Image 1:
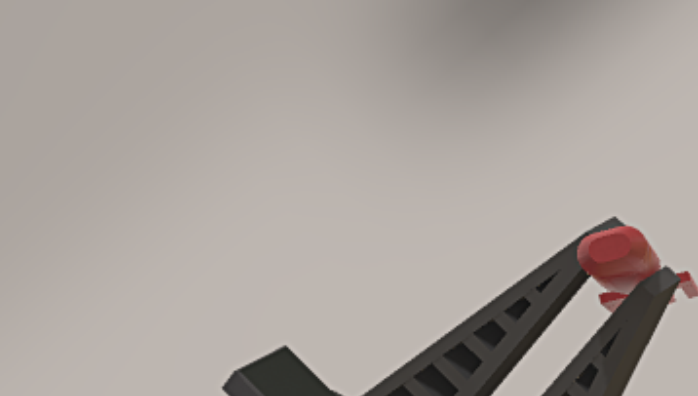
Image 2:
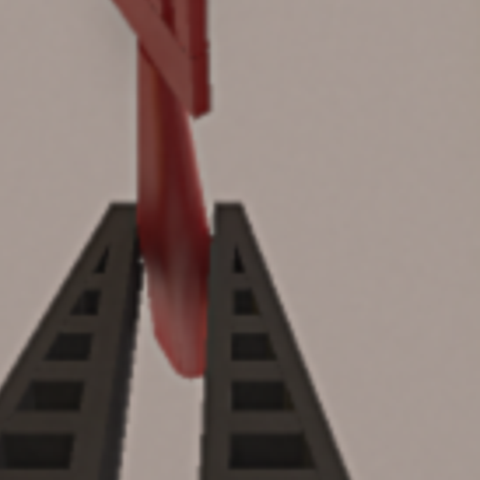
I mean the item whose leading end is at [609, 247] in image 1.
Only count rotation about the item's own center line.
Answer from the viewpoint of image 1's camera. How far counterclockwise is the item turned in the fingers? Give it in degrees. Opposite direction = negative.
-31
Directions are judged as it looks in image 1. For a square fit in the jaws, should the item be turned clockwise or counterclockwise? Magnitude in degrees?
31° counterclockwise
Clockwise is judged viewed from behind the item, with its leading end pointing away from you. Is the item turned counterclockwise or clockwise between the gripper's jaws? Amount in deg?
31° counterclockwise
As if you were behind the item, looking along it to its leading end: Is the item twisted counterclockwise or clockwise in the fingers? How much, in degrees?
31° counterclockwise
